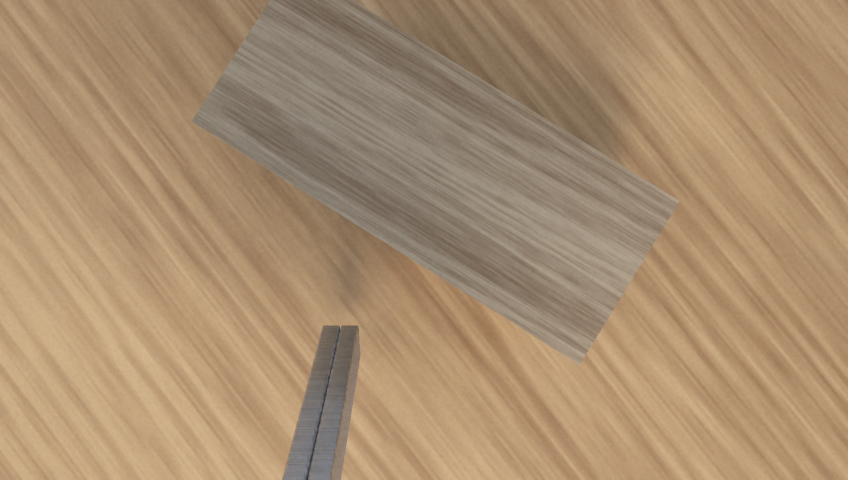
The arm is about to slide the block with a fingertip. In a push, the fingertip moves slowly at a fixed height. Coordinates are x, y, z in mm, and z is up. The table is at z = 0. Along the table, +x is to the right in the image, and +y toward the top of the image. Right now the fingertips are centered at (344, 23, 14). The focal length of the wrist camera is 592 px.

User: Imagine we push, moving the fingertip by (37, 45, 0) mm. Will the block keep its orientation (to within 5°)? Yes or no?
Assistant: No

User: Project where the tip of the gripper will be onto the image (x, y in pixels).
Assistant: (472, 178)

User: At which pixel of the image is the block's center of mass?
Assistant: (433, 176)
